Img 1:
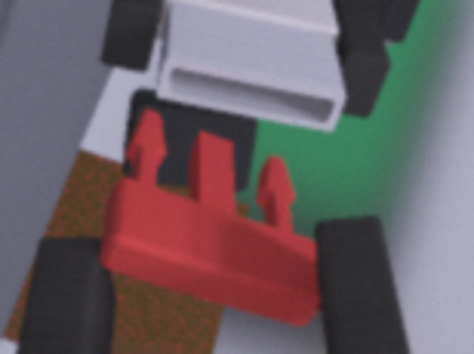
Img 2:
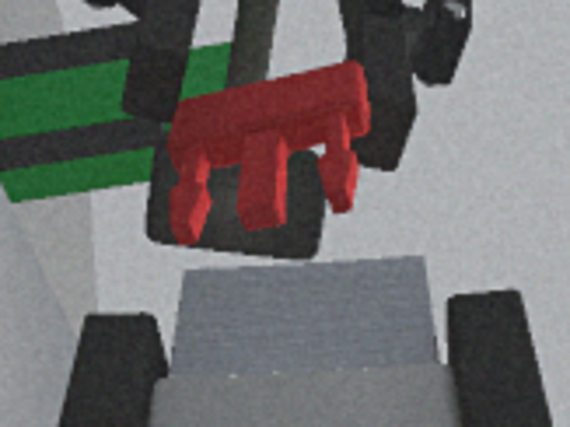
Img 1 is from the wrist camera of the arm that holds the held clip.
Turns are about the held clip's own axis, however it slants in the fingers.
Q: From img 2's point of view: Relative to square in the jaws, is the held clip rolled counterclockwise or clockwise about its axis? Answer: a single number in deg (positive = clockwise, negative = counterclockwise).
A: -30.4
